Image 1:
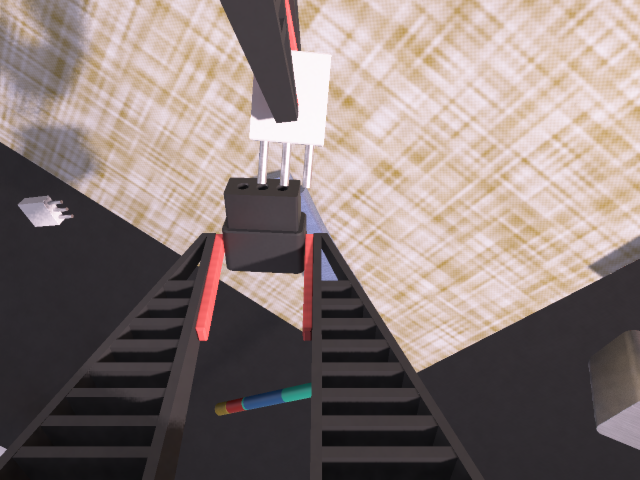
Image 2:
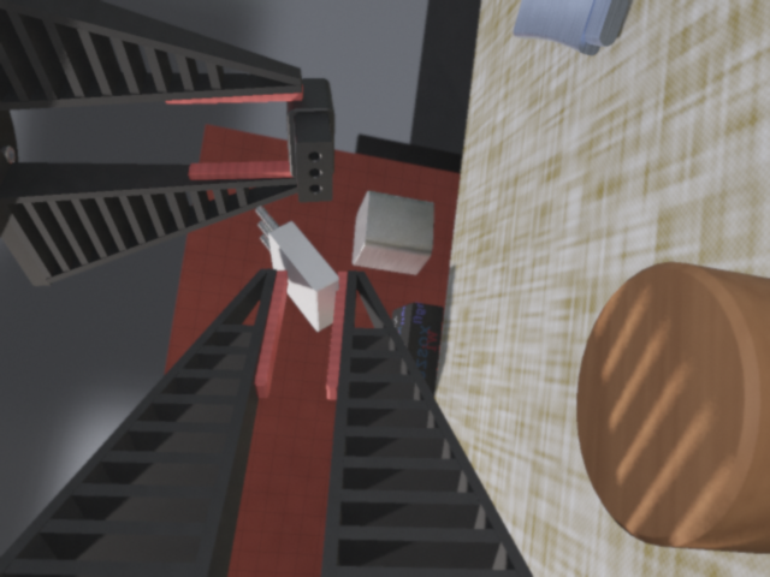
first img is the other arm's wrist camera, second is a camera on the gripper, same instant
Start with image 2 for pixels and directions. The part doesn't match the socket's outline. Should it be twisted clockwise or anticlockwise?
clockwise
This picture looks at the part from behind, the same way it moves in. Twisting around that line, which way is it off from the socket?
Counterclockwise.
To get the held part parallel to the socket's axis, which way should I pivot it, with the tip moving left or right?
Right
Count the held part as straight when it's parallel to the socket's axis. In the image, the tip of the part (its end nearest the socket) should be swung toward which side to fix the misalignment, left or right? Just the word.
right
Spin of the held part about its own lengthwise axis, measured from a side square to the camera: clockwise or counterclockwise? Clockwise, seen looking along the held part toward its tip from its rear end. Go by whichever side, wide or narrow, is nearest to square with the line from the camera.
Clockwise
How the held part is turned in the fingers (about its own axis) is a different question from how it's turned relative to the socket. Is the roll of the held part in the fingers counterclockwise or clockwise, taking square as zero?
Clockwise
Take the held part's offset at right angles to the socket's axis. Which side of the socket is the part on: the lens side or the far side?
the far side
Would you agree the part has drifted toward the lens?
No
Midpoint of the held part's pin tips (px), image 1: [284, 185]
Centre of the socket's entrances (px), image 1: [262, 186]
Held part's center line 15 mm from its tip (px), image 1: [289, 118]
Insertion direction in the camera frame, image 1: [-0.01, 0.81, 0.59]
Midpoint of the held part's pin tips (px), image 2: [261, 223]
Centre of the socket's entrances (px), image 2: [315, 173]
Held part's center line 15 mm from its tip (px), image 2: [295, 264]
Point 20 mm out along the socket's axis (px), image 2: [321, 232]
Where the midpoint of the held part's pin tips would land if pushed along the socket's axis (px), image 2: [261, 198]
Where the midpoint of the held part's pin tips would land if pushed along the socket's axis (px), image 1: [285, 217]
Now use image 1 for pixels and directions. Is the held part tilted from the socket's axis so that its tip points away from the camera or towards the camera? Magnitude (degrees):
28° towards
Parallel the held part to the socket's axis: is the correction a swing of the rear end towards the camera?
Yes
